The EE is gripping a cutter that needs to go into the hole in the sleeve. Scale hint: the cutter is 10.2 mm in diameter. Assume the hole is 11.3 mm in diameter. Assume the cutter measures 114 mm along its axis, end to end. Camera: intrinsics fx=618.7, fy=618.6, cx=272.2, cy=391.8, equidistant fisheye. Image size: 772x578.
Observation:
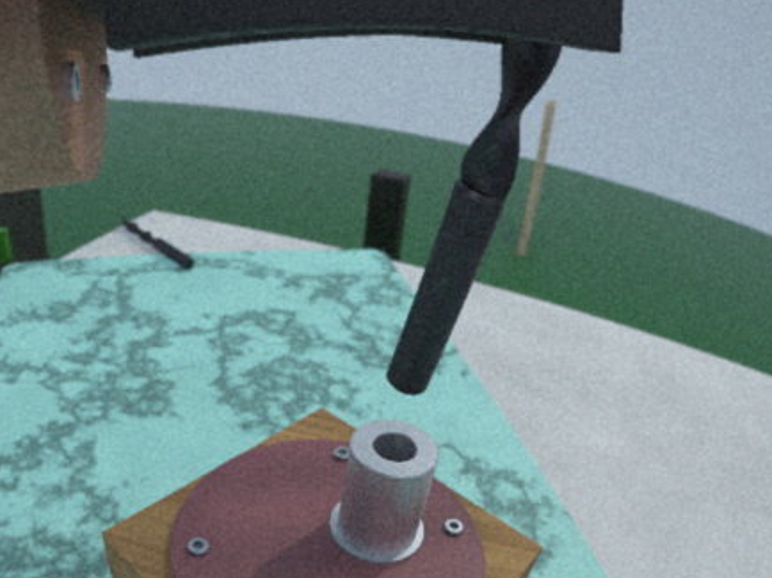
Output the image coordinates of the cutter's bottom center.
(405,382)

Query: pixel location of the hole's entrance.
(395,446)

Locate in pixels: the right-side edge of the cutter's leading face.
(422,387)

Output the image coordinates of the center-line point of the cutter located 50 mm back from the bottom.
(480,192)

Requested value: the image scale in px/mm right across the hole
4.0

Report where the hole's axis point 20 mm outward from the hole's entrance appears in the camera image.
(408,380)

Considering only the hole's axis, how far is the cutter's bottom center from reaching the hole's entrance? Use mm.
19.6 mm

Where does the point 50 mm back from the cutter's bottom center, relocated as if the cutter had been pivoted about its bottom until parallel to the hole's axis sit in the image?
(442,171)

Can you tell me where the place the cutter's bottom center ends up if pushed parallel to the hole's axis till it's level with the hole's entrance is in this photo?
(392,446)

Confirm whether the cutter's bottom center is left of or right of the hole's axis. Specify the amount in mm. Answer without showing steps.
left, 0.6 mm

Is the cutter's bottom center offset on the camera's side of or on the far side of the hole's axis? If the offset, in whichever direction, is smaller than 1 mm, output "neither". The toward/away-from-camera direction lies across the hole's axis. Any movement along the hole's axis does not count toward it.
neither

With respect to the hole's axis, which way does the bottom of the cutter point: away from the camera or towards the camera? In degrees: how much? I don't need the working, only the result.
away, 7.7°

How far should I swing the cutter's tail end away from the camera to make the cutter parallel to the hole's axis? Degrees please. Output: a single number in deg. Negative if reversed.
7.7

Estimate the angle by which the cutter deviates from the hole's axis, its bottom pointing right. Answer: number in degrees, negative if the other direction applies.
-8.7
